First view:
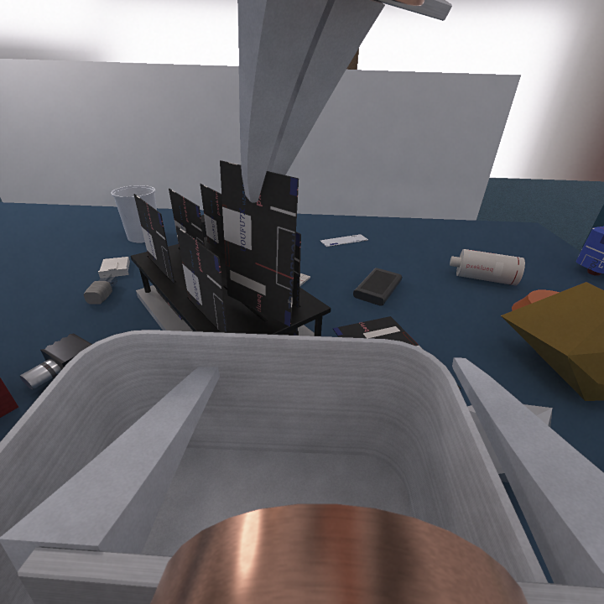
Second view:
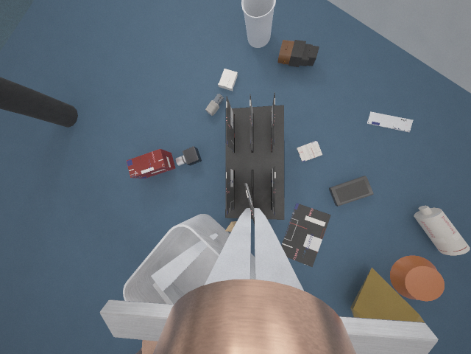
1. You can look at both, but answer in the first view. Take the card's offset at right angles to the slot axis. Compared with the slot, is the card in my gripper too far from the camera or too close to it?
It's too close to the camera.
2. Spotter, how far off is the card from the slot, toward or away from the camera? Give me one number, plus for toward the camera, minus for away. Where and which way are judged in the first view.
+16.0 mm
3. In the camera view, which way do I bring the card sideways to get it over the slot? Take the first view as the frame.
To the left
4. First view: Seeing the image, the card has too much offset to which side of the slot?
The right
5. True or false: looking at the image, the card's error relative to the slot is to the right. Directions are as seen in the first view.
True
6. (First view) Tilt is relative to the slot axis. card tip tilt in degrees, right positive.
-2.2
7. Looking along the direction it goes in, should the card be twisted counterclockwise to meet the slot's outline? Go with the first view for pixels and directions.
No.
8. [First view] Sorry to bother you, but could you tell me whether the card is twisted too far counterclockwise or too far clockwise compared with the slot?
Counterclockwise
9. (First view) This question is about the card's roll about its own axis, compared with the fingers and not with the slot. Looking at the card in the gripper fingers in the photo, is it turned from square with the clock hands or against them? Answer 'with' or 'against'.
against
